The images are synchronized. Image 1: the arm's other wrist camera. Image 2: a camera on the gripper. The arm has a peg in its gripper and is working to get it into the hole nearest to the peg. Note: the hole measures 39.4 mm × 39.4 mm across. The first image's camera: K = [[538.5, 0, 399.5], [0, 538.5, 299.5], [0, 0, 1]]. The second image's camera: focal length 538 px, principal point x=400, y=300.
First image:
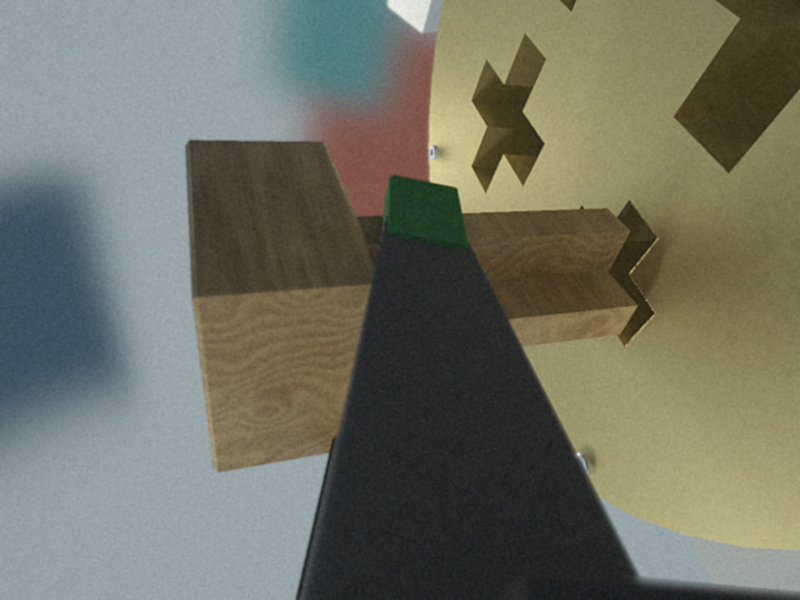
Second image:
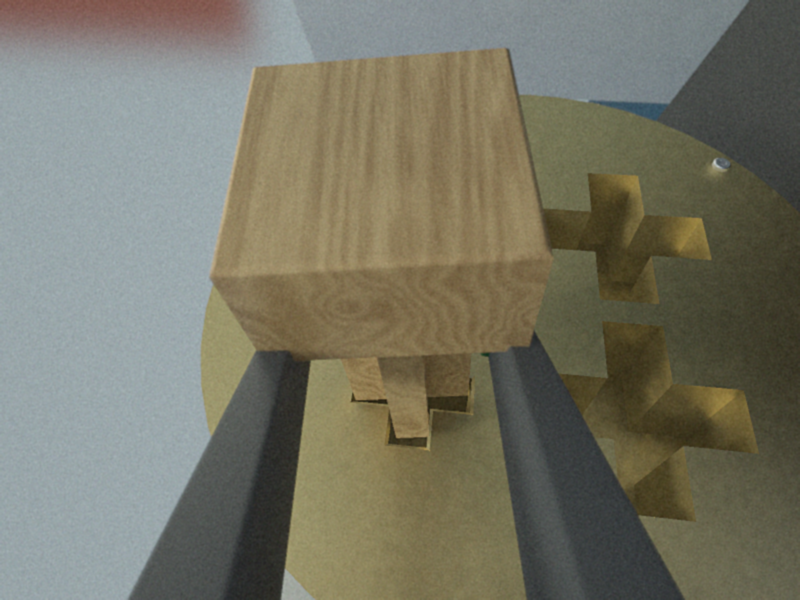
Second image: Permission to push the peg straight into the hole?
Not yet. Tilt the peg's tail end 2.2° to the right, pivoting on its tip. Twist it 7.7° clockwise, as seen from its tail end. Then guide it straight in.
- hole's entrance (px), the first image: x=602, y=273
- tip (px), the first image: x=590, y=274
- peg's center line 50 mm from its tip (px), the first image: x=426, y=287
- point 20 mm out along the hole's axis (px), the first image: x=542, y=275
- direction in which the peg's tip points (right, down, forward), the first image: [0.94, -0.08, 0.32]
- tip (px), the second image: x=411, y=383
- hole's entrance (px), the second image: x=413, y=388
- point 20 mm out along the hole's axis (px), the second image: x=412, y=362
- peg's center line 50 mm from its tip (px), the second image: x=400, y=305
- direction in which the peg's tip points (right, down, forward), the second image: [0.07, 0.53, 0.84]
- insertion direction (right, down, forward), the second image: [0.03, 0.55, 0.84]
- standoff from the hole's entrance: 0.0035 m
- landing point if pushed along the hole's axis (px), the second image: x=411, y=387
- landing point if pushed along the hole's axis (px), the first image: x=600, y=273
